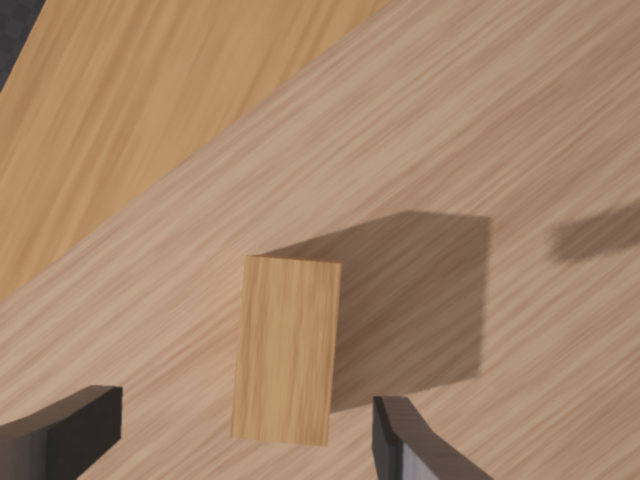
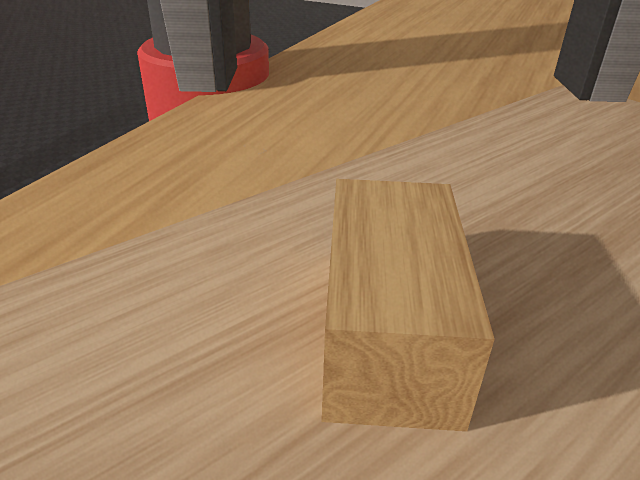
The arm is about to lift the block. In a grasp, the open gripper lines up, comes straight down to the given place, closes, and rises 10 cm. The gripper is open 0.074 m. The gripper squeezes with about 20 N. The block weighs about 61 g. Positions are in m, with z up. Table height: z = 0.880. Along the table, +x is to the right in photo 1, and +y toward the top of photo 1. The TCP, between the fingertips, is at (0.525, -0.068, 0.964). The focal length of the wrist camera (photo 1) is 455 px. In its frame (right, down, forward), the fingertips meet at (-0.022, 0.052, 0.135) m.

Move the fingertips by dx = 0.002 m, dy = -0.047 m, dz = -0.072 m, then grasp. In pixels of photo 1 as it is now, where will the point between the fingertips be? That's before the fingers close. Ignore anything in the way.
(280, 462)

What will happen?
The fingers miss it, and close on air.
